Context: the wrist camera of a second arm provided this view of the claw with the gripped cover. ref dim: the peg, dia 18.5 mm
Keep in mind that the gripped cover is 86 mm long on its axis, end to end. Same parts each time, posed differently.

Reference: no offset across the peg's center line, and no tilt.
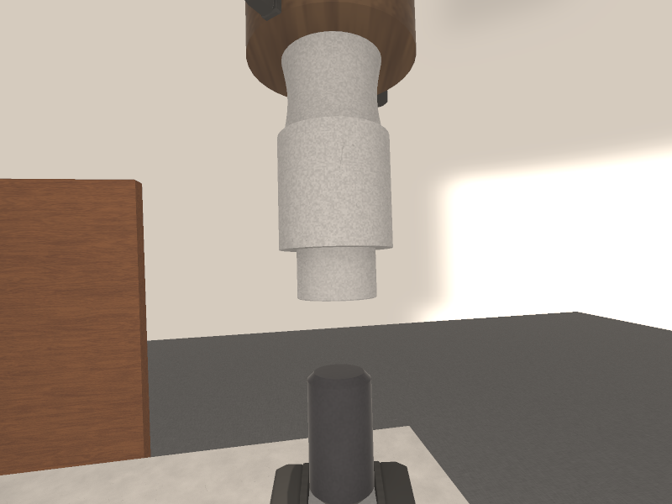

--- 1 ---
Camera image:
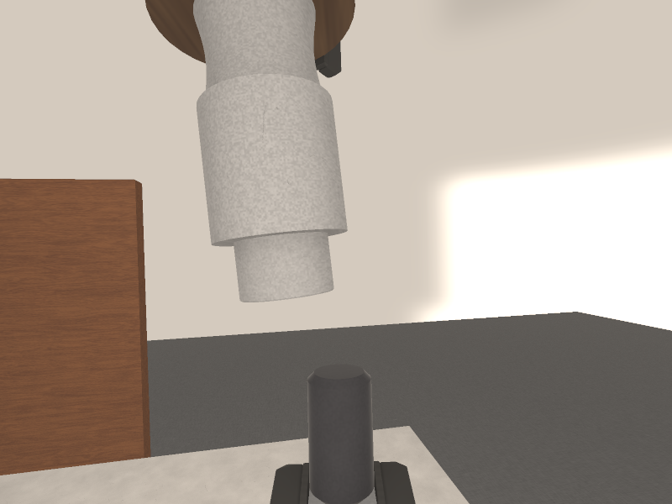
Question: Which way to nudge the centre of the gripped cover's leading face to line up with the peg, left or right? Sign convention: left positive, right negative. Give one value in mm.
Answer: -13.1
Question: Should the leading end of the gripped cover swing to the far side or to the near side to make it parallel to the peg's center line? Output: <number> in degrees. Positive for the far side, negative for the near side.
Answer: -1
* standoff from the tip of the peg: 23.4 mm

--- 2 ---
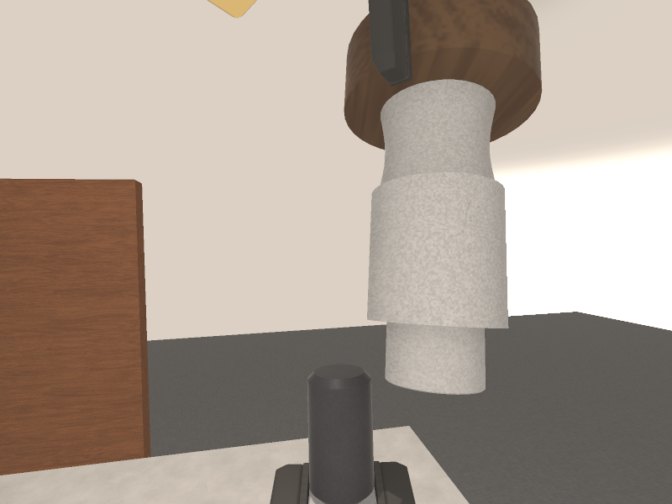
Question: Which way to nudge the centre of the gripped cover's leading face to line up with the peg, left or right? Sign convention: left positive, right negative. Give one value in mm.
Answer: 24.4
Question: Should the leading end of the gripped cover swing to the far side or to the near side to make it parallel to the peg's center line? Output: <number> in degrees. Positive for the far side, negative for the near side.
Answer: 7
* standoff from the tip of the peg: 1.7 mm

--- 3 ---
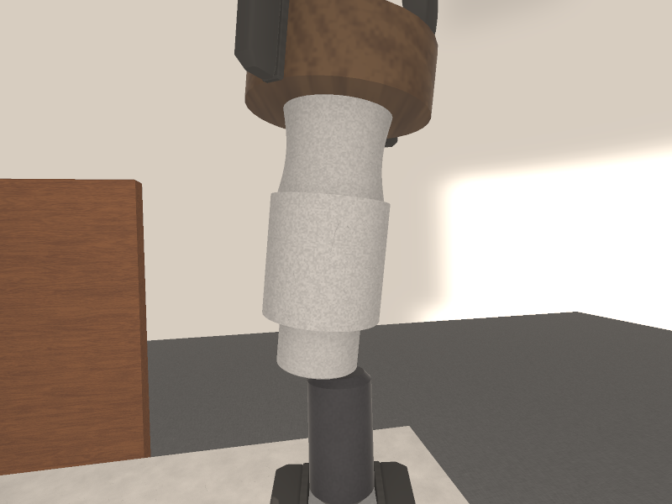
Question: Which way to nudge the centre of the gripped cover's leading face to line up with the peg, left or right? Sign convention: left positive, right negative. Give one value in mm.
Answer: -6.3
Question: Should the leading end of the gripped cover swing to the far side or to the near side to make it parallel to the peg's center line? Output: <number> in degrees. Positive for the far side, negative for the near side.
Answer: -6
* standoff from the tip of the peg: 2.8 mm

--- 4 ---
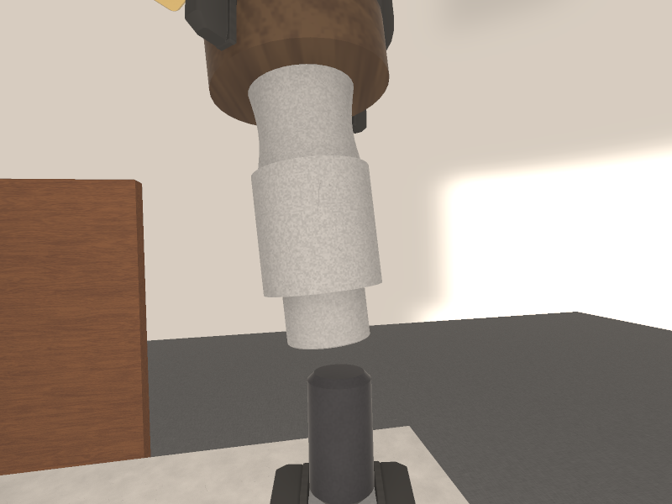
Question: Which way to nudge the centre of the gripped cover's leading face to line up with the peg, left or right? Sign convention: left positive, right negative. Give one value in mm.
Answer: -2.6
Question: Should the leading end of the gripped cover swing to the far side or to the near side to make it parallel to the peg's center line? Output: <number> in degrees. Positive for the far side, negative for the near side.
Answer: -1
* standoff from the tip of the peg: 10.2 mm

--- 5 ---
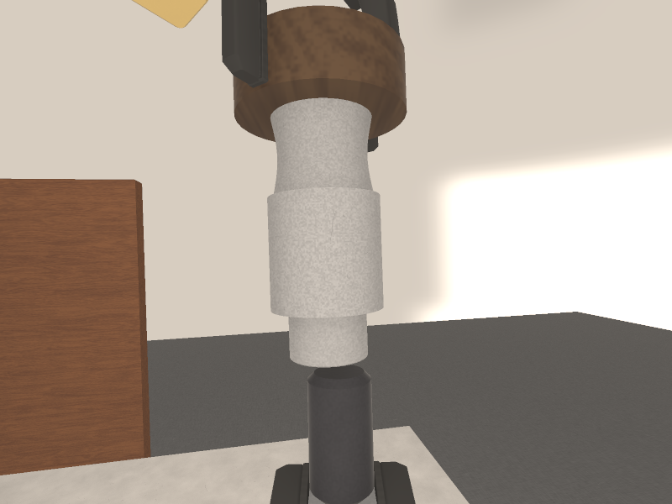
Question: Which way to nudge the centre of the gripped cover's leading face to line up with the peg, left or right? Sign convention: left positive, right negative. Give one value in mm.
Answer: -2.8
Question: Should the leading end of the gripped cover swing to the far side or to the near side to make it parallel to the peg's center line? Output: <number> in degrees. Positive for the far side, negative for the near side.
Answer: -2
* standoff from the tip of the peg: 4.1 mm

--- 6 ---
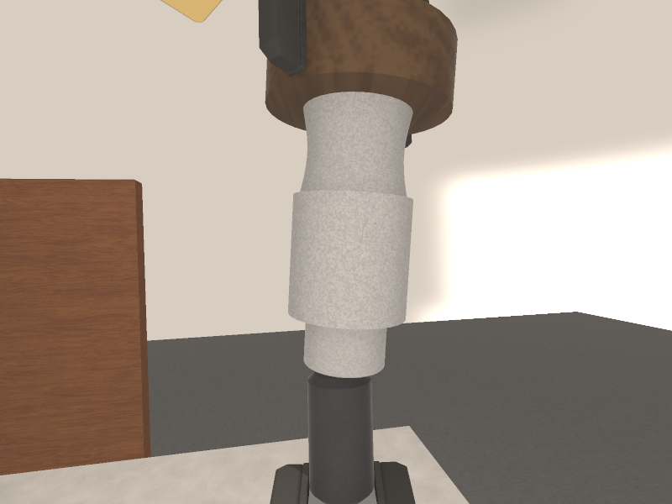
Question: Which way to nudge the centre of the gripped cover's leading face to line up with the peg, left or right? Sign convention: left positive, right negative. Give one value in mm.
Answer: 1.5
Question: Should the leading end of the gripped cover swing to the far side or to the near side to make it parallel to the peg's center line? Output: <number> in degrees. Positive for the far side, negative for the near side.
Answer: -6
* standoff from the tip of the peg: 2.9 mm

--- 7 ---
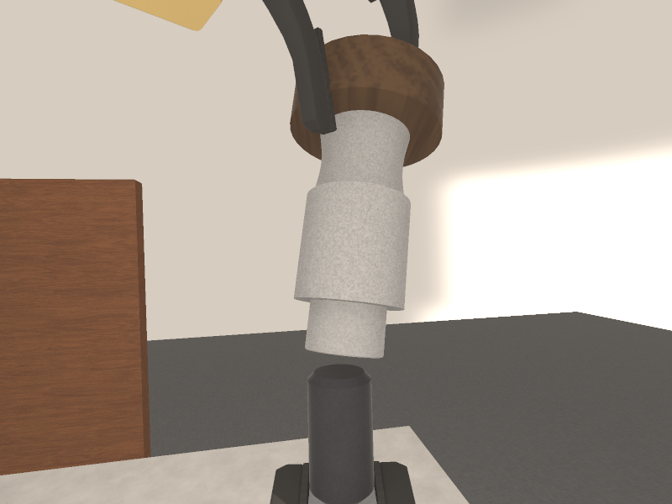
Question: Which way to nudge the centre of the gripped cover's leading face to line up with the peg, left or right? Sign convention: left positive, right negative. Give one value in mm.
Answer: 1.5
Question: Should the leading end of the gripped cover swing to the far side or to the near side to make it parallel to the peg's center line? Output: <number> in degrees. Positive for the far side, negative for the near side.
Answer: 10
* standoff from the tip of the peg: 4.9 mm
